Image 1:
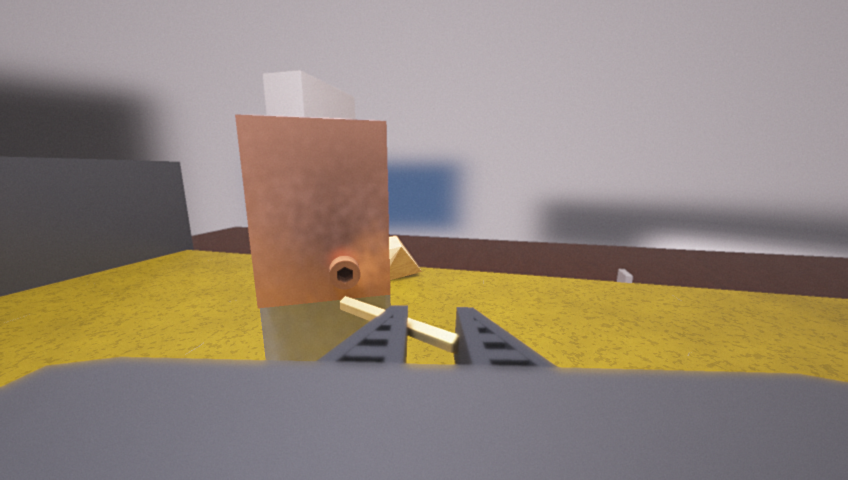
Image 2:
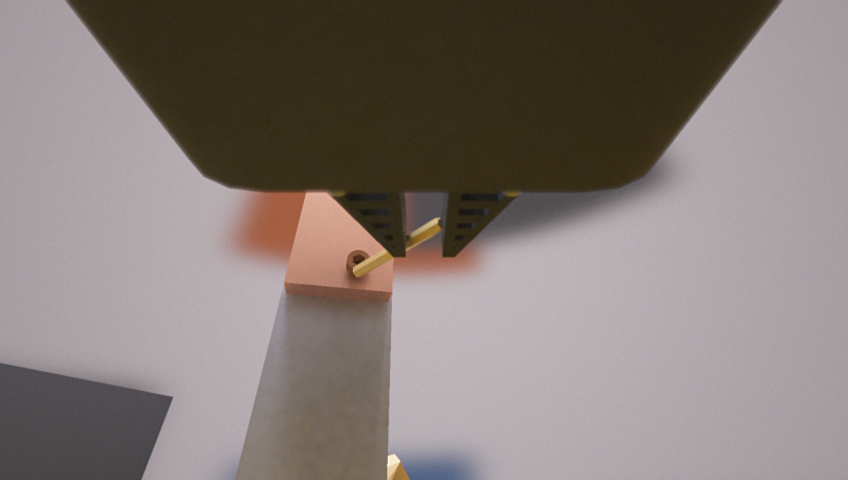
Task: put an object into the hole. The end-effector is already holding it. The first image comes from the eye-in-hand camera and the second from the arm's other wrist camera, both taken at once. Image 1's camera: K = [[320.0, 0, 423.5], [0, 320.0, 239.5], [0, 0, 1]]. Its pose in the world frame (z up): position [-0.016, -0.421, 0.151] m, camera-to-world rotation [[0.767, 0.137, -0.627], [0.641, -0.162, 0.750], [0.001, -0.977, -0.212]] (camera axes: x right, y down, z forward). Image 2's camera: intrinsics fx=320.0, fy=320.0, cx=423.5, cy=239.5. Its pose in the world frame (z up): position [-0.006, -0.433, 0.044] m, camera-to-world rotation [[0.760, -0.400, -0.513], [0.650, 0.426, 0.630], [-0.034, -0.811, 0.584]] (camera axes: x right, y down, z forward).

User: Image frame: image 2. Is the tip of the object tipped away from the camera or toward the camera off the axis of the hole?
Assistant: toward
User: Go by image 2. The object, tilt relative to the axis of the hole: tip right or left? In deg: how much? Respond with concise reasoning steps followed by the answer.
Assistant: Tip at (356, 272)
30 mm back along its center line: (412, 240)
If it were straight, that would be at (365, 227)
The difference has a component of 49.1 px right
At about 2.93 px/mm, that's 49.1 / 2.93 = 16.8 mm
Its tail end leans asin(16.8 / 30) = 34° that way, so its tip points left
Answer: left, 34°
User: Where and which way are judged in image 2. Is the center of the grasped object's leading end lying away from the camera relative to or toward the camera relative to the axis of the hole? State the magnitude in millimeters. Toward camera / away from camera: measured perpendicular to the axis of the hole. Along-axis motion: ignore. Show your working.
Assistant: Image 2: tip at (356, 272), hole at (358, 259)
Image 1: tip at (345, 303), hole at (345, 275)
Let g be the gap along the axis, d the offset away from image 2's camera, and s the offset to the right in image 2
s ≈ 0.1 mm
In image 2 it looks -5.1 mm out along the axis: 0.53 g + 0.85 d = -5.1
In image 1 it looks 9.0 mm out along the axis: 0.31 g - 0.94 d + 0.15 s = 9.0
Solving: g = 3.7 mm, d = -8.3 mm
Answer: toward, 8.3 mm
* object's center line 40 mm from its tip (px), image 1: (446, 340)
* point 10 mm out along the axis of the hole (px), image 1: (346, 285)
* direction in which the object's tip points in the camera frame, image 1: [-0.77, -0.10, 0.63]
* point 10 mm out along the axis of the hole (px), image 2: (361, 246)
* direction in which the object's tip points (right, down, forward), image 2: [-0.76, 0.43, 0.49]
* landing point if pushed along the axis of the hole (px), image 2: (355, 276)
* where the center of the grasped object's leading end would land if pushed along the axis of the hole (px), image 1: (344, 299)
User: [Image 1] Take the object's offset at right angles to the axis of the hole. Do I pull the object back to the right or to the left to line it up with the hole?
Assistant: right
